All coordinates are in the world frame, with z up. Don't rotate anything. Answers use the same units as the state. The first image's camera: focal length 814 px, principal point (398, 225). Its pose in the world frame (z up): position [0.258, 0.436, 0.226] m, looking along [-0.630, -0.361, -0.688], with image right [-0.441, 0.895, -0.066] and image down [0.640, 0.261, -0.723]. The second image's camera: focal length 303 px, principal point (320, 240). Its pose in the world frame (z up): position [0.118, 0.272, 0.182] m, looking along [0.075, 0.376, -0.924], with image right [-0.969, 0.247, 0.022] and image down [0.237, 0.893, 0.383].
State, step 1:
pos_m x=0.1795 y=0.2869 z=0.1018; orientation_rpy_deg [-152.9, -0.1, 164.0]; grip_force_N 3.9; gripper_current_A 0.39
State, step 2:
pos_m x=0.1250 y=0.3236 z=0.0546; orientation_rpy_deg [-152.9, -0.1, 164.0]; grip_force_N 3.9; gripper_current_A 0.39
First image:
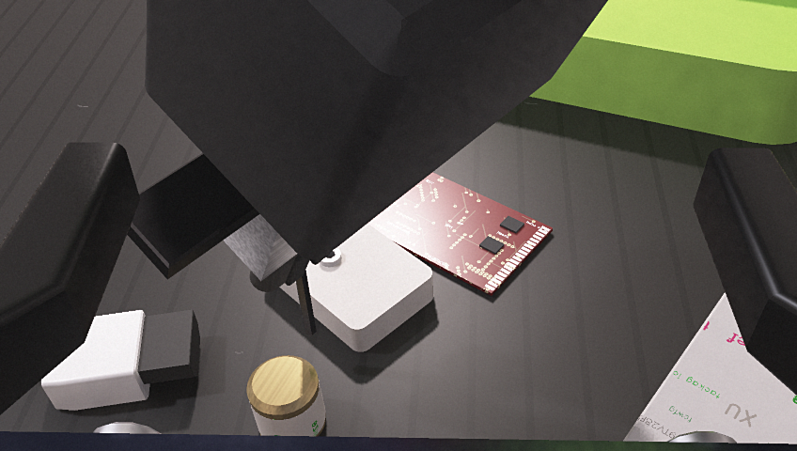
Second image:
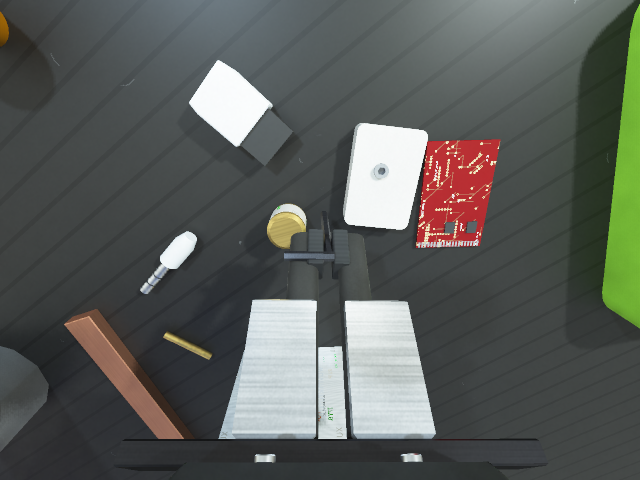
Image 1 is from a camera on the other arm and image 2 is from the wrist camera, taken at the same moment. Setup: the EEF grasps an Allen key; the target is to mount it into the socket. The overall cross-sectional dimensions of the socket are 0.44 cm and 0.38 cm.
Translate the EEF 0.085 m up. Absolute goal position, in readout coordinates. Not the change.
x=0.1250 y=0.3236 z=0.1396
